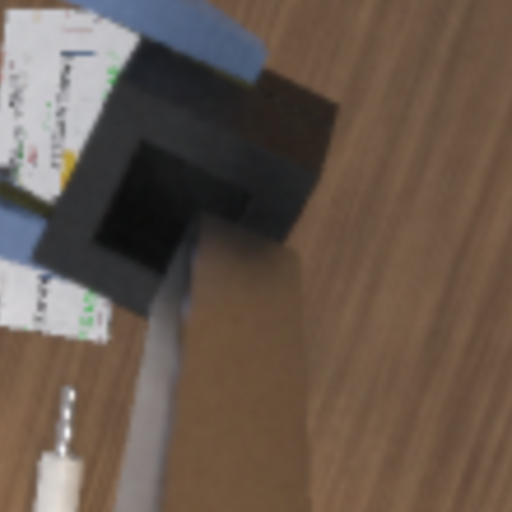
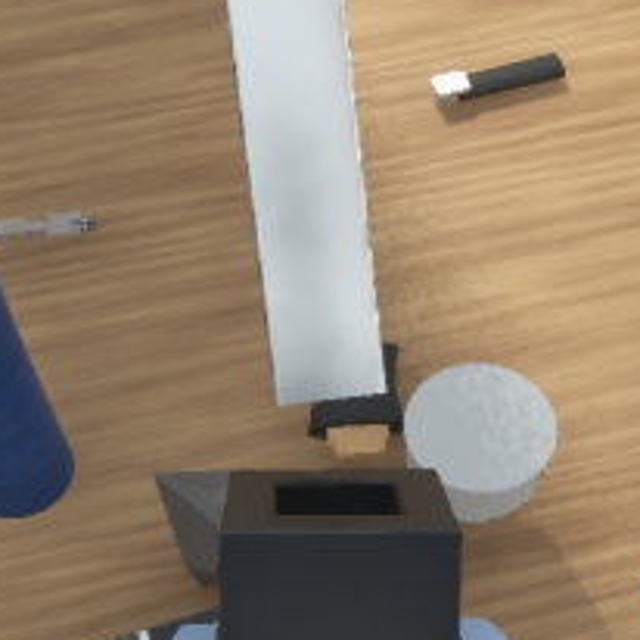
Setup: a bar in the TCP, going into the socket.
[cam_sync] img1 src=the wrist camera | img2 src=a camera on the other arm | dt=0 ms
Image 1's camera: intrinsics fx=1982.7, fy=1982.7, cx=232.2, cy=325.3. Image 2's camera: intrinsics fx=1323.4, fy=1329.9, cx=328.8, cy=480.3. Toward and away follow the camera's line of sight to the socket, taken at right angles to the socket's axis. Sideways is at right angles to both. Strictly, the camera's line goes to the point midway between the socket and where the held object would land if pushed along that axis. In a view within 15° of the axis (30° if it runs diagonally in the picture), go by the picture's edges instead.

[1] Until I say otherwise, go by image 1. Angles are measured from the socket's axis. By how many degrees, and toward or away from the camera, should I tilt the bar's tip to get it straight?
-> 6 degrees, toward the camera.

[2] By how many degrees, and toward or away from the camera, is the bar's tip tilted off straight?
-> 6 degrees, away from the camera.

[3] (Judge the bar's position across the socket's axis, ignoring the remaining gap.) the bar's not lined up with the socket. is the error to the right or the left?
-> to the right

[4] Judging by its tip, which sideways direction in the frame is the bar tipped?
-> Left

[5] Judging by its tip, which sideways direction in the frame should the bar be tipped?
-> Right
